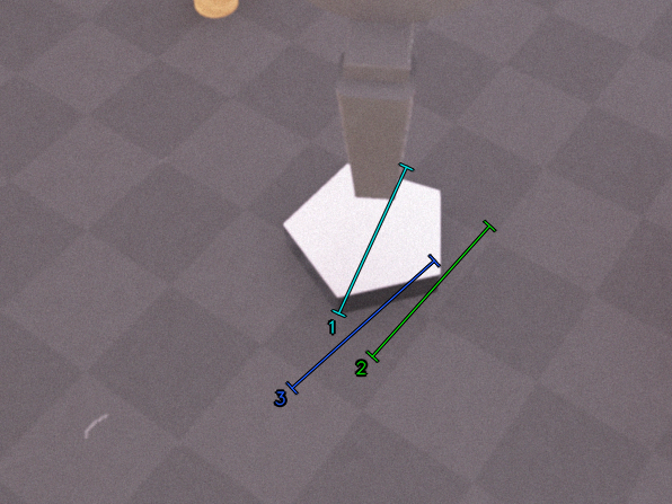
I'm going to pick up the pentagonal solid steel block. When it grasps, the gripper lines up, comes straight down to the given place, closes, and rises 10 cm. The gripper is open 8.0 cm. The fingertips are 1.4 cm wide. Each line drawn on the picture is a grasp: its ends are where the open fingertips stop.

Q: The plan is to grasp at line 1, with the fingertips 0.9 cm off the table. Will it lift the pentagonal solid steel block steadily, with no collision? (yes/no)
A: yes
